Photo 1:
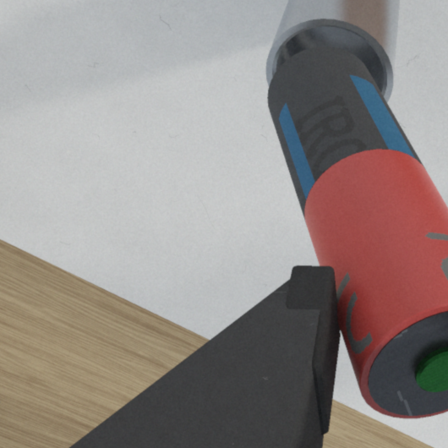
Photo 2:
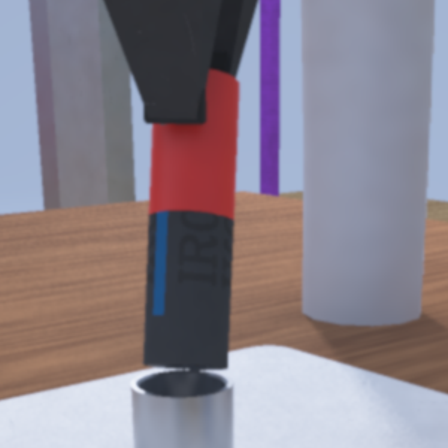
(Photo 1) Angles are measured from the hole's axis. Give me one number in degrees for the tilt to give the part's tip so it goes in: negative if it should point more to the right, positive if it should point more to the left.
-18°

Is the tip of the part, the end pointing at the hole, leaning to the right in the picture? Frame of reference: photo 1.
No

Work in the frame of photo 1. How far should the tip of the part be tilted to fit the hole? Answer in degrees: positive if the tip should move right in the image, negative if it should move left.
+18°

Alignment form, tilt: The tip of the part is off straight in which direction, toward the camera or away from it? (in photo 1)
The tip is off straight by 6° away from the camera.

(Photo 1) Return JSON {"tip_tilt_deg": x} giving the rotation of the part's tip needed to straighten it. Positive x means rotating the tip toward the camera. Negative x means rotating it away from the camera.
{"tip_tilt_deg": 6}

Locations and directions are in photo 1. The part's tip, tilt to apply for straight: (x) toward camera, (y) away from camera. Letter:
x

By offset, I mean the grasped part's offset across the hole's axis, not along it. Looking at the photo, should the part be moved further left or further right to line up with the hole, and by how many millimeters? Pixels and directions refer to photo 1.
Further right, 1.0 mm

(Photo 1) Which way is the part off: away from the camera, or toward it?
away

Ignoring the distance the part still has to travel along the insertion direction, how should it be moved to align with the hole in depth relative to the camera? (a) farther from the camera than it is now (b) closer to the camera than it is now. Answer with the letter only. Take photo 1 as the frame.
b

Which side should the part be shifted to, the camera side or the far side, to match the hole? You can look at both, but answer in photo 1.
The camera side, 1.7 mm.
